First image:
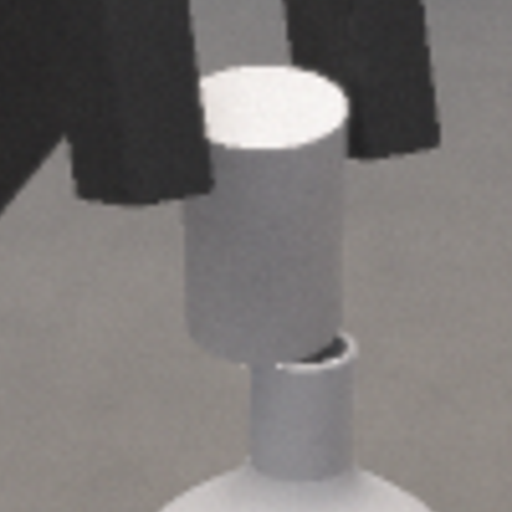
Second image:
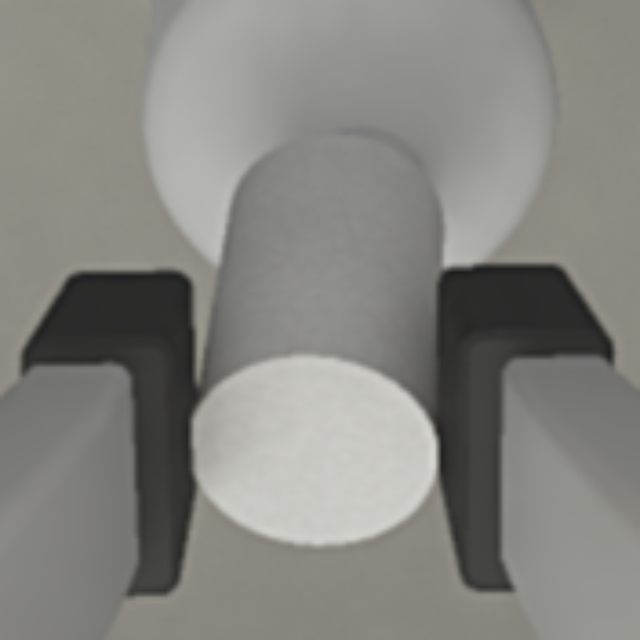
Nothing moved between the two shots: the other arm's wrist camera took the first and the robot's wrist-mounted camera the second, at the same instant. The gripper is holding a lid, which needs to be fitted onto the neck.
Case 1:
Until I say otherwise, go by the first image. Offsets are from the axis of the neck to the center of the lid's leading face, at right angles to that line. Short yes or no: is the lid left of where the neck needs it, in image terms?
Yes

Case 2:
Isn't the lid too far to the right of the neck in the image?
No

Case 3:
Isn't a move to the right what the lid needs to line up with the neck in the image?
Yes

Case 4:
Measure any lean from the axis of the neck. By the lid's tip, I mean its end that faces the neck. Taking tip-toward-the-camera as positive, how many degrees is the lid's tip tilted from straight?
-11 degrees

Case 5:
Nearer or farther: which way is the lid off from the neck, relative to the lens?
Farther

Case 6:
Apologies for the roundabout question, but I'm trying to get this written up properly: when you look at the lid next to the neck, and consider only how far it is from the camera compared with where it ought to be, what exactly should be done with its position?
Move it closer to the camera

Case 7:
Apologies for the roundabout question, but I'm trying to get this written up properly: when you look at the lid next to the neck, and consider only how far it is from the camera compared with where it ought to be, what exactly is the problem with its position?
It's too far from the camera
